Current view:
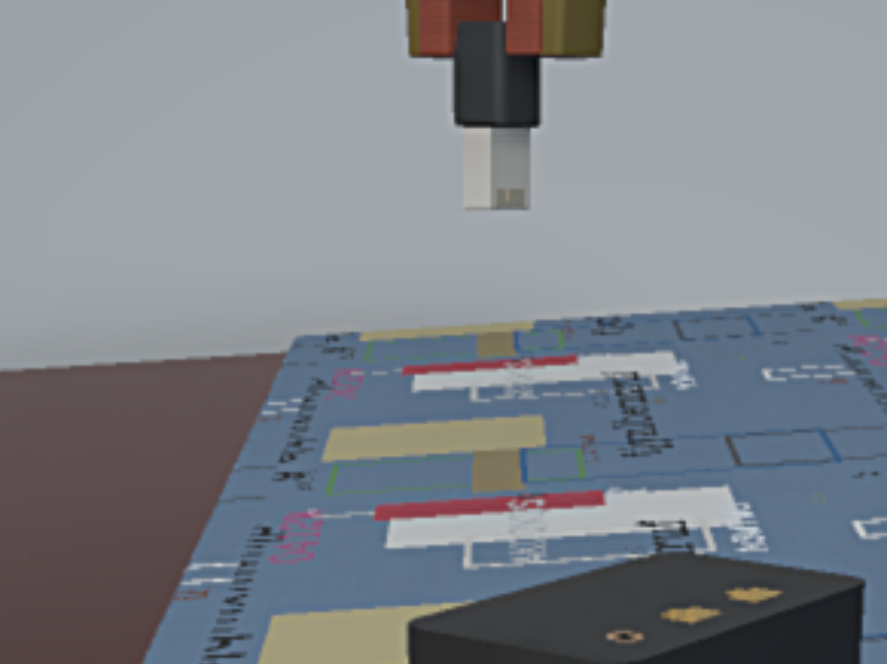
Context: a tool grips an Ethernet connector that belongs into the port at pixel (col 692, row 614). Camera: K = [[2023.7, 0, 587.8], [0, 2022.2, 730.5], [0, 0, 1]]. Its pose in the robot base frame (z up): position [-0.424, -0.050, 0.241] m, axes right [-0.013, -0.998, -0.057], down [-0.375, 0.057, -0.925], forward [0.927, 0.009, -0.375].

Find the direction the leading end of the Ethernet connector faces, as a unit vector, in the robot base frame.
[-0.11, 0.08, -0.99]

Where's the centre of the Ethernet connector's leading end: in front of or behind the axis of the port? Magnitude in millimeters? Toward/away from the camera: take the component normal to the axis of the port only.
Hard to tell from this view: somewhere between 9 mm in front and 3 mm behind. A closer look or another angle would help.

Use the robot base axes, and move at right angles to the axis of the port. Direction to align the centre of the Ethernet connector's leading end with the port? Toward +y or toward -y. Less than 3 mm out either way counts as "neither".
-y

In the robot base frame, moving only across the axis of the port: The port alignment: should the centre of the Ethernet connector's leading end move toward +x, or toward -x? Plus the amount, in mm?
Unclear from this view: somewhere between 1 mm +x and 13 mm +x. A closer look or another angle would help.

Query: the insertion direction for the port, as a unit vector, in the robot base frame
[-0.11, 0.08, -0.99]

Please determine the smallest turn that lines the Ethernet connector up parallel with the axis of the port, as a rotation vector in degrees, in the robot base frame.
[0, 0, 0]
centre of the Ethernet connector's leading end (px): (496, 209)
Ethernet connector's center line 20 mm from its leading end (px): (497, 98)
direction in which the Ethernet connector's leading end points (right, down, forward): [-0.02, 0.96, 0.27]
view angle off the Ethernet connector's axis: 88.5°
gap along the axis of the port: 78 mm
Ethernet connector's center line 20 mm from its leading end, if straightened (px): (497, 98)
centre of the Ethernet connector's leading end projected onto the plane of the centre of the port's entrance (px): (494, 617)
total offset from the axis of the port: 40 mm
